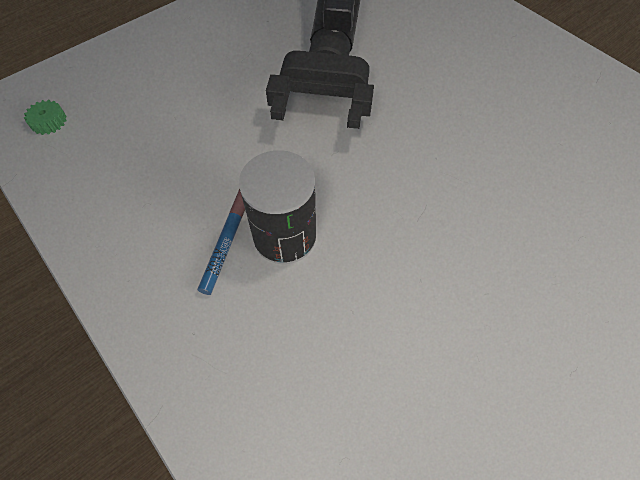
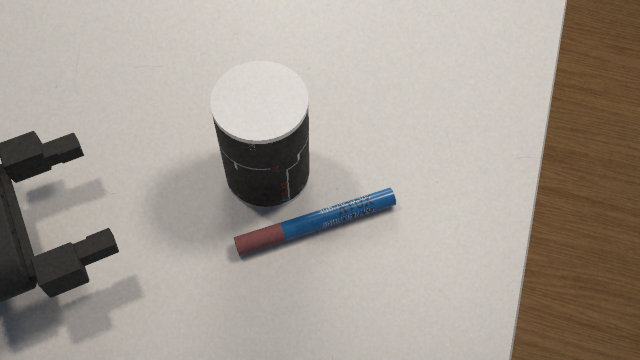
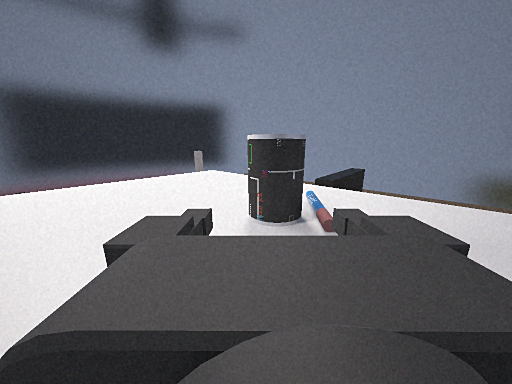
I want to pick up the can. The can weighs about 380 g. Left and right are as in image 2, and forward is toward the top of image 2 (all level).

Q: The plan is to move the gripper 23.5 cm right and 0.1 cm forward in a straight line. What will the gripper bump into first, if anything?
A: The can
